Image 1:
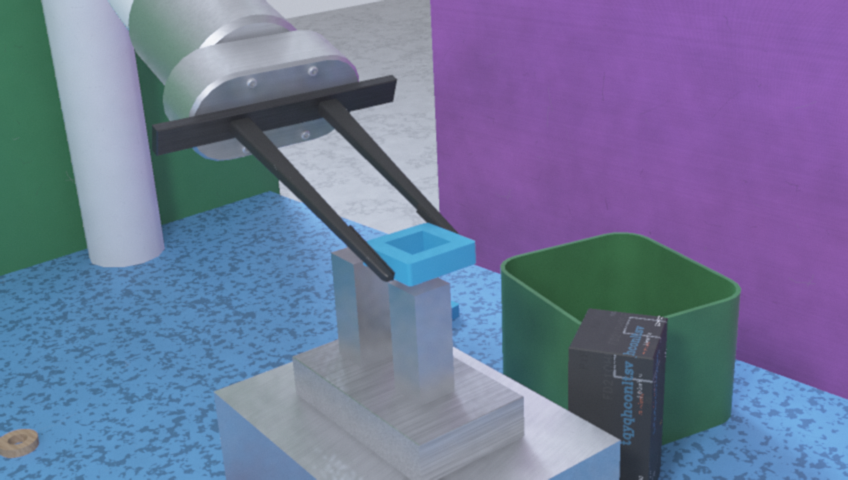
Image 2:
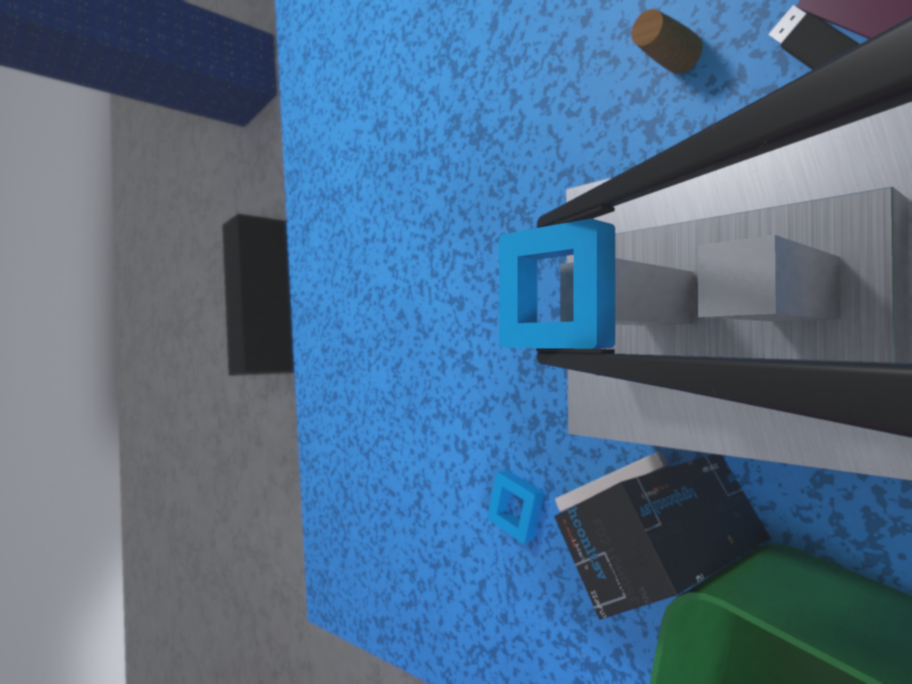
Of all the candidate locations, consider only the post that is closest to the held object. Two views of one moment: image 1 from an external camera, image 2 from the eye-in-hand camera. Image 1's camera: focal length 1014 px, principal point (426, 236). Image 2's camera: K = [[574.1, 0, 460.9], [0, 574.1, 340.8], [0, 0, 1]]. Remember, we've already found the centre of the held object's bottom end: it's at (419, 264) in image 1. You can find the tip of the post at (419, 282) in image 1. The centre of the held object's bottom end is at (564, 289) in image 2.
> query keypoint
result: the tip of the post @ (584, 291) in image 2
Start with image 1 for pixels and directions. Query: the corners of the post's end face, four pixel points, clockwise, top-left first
(387, 282), (423, 270), (450, 283), (414, 296)
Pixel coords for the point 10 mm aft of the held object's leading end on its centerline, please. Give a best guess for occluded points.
(417, 242)
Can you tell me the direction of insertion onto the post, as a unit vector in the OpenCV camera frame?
[0.05, 0.93, 0.37]
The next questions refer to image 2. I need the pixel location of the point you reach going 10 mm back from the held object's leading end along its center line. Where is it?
(544, 287)
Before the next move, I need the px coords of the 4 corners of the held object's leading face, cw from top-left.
(519, 238), (616, 222), (616, 348), (519, 347)
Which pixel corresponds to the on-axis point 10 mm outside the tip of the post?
(565, 289)
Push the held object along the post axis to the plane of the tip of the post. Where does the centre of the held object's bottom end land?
(582, 291)
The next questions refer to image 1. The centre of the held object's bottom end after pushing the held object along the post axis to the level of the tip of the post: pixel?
(420, 283)
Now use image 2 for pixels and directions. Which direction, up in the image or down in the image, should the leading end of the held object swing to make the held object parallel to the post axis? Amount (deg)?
0°
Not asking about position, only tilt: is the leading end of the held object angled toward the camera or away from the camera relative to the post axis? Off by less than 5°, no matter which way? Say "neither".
neither
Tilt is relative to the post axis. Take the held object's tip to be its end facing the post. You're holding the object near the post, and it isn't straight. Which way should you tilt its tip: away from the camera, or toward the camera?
toward
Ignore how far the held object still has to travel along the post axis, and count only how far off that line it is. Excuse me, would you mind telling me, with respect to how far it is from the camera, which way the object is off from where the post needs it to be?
Too far from the camera
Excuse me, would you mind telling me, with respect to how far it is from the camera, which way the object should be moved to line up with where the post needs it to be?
Nearer the camera
